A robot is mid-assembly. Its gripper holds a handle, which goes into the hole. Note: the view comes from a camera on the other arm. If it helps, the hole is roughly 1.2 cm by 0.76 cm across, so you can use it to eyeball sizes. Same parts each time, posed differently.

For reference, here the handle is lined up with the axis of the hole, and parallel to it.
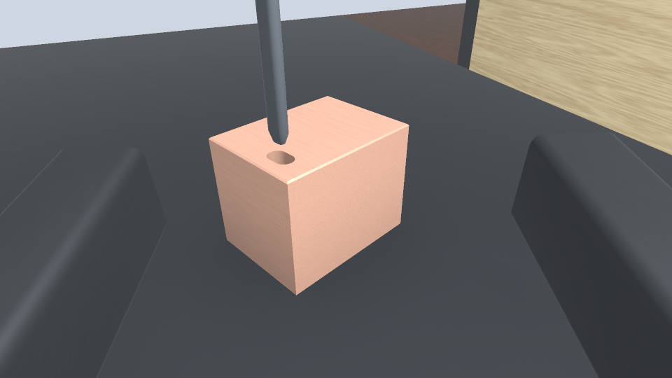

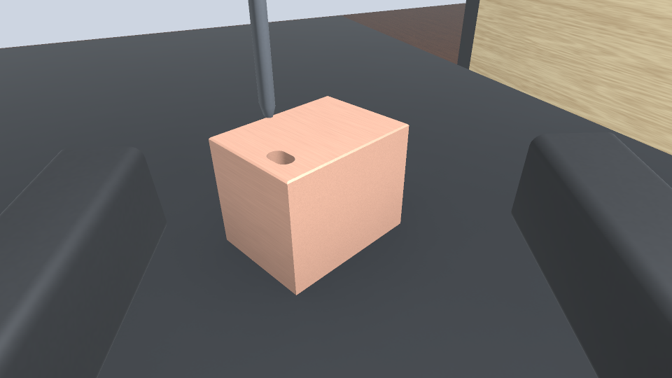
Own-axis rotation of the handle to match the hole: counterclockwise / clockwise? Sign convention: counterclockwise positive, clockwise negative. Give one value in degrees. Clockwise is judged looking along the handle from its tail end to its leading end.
21
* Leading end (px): [268, 115]
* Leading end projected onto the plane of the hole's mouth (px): [271, 153]
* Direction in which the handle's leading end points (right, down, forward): [0.01, 0.86, 0.51]

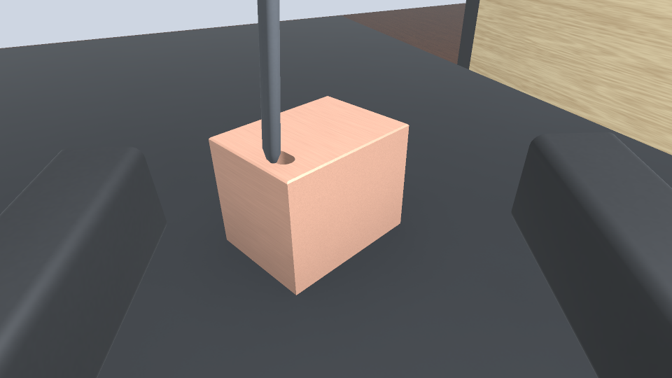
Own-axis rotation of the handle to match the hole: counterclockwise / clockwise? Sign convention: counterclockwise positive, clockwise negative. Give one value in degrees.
10
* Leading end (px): [271, 159]
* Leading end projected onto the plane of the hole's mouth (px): [271, 160]
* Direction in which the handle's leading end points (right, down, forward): [-0.06, 0.83, 0.55]

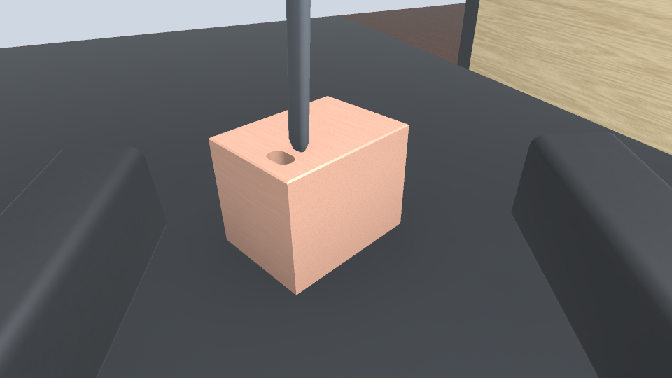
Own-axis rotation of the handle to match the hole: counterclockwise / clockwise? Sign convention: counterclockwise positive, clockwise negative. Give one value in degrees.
-5
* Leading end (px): [298, 149]
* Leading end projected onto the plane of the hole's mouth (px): [299, 149]
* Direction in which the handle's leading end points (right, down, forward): [-0.04, 0.84, 0.54]

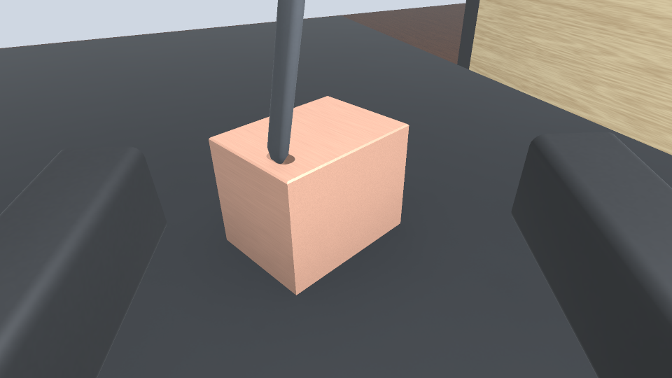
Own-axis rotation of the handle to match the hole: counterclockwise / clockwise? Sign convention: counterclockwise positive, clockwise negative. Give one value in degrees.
-3
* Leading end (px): [276, 159]
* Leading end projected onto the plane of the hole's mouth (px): [277, 163]
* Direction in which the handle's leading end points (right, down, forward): [-0.16, 0.78, 0.60]
